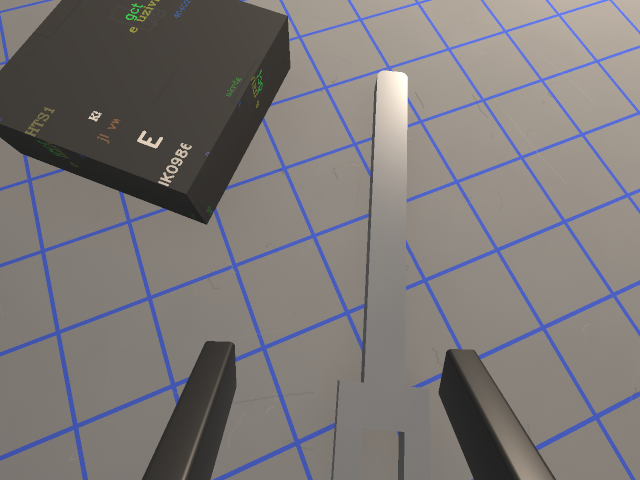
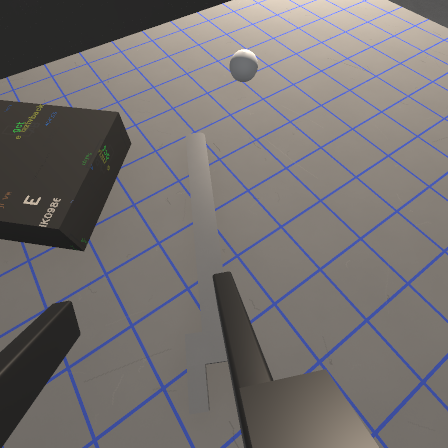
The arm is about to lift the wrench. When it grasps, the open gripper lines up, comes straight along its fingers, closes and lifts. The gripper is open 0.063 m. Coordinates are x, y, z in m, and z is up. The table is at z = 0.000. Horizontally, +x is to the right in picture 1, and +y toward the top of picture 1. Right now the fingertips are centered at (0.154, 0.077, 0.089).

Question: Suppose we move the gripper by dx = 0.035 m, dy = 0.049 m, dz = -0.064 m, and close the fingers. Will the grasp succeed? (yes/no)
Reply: no

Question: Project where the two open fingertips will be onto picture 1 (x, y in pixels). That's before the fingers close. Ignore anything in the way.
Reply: (333, 267) and (455, 272)

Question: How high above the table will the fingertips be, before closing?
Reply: 0.024 m
